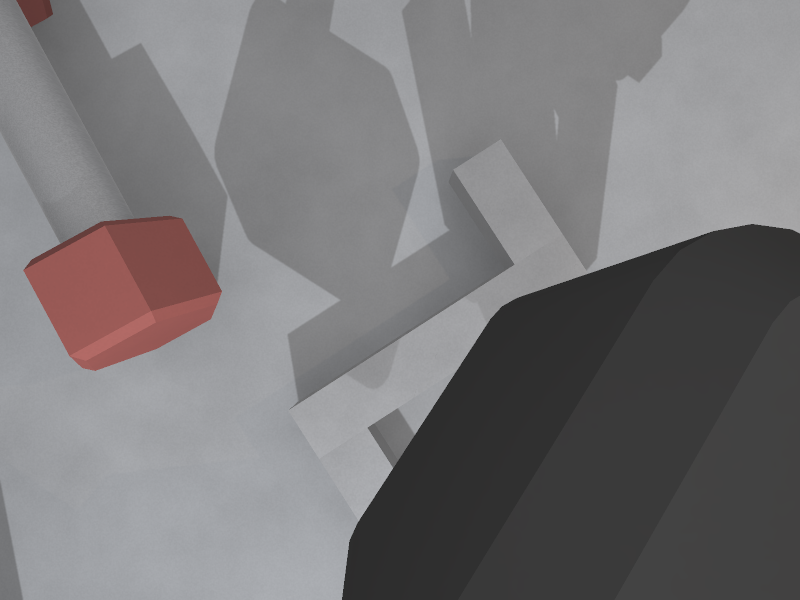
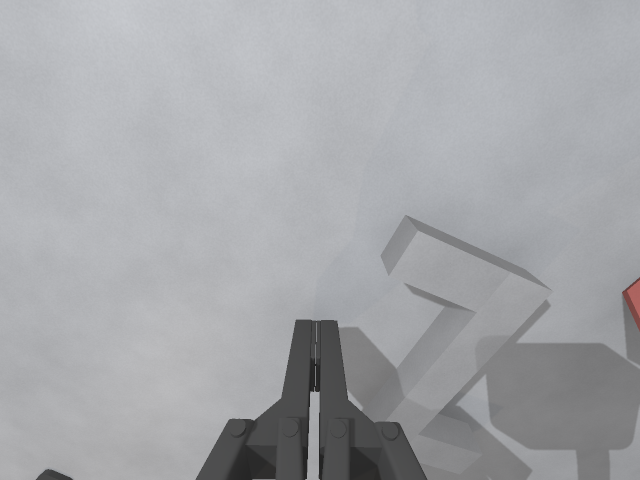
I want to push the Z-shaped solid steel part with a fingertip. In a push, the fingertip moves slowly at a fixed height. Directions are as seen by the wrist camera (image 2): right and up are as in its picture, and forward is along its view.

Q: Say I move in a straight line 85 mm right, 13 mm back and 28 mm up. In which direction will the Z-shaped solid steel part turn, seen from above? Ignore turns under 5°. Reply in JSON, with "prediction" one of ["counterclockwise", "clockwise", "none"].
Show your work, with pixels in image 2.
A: The push goes from [316, 337] to [527, 278].
In image 2, it goes mostly right.
The center of mass is at [437, 366]. Projected to the push's height, it's at [438, 370].
The push's line passes above the center of mass.
Pushing right, above the center of mass, turns it clockwise.
Answer: {"prediction": "clockwise"}

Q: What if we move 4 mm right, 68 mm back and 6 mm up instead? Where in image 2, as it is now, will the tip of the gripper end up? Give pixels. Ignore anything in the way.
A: [329, 417]
